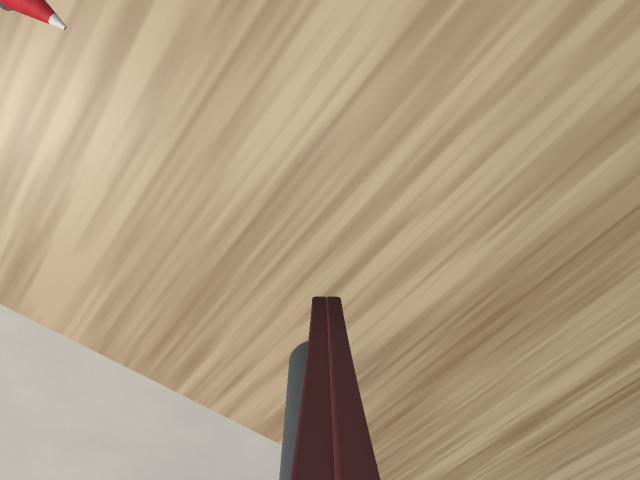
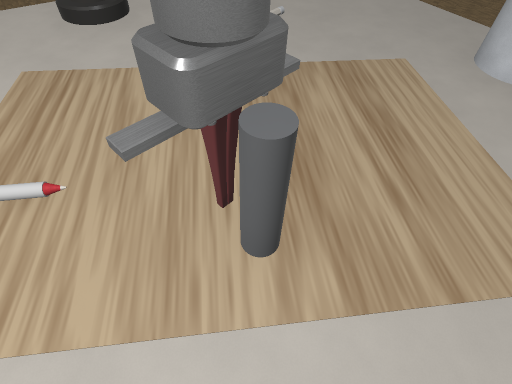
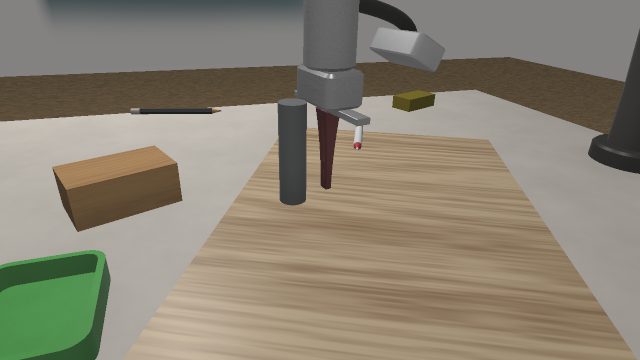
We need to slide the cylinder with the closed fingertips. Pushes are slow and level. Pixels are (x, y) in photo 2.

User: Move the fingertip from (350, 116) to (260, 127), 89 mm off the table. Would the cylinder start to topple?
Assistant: Yes.
